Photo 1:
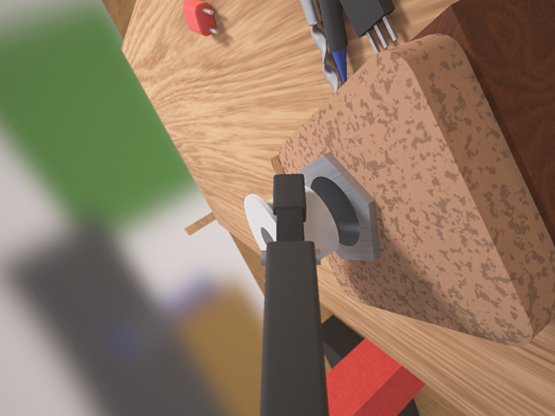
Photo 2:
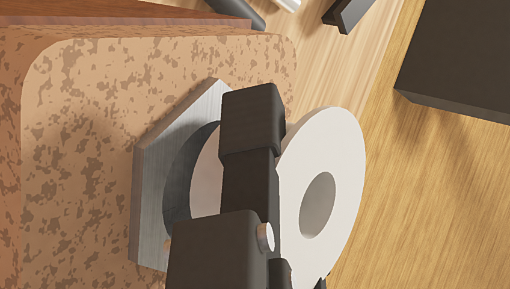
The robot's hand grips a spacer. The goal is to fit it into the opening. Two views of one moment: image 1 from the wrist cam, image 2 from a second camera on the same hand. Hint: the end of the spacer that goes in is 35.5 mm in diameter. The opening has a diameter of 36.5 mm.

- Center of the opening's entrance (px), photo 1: [332, 212]
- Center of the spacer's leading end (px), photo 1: [315, 218]
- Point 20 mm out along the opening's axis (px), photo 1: [298, 230]
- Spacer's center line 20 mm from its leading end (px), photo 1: [279, 238]
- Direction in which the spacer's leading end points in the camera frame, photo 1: [0.85, -0.43, 0.31]
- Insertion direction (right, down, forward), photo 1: [0.85, -0.42, 0.33]
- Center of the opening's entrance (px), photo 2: [210, 185]
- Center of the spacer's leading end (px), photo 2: [236, 178]
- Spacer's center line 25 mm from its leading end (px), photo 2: [317, 205]
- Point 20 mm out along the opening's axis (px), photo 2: [270, 207]
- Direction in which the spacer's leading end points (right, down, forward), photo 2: [-0.80, -0.23, 0.56]
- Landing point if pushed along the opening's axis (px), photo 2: [212, 170]
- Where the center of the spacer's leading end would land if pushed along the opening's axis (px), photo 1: [328, 211]
